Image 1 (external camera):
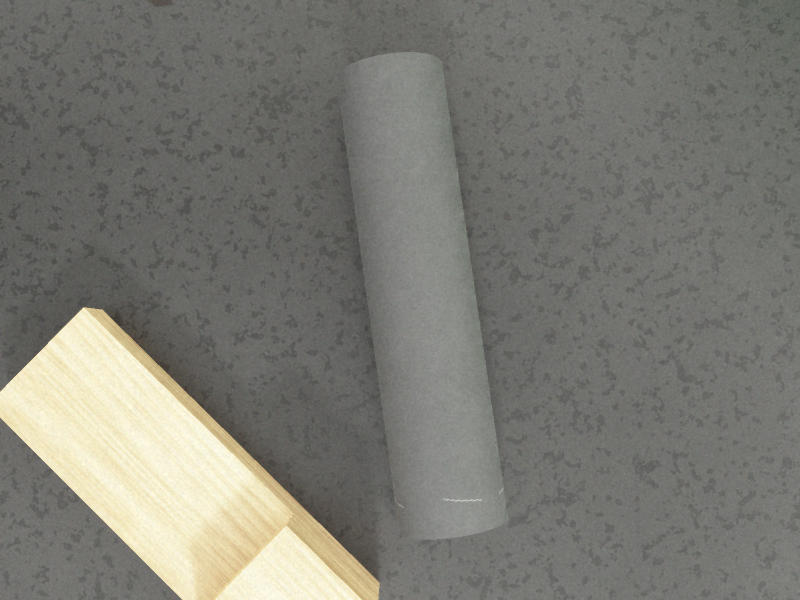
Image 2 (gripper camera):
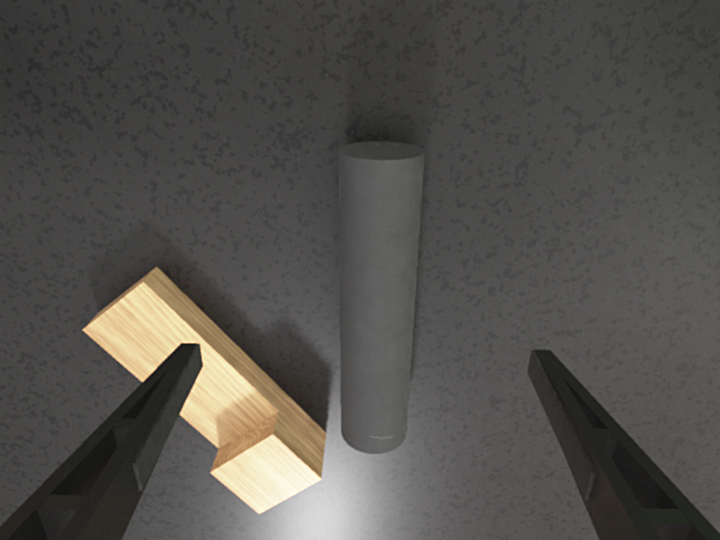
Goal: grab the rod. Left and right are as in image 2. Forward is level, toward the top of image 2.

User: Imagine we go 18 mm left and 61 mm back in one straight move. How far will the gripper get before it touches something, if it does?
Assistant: All the way
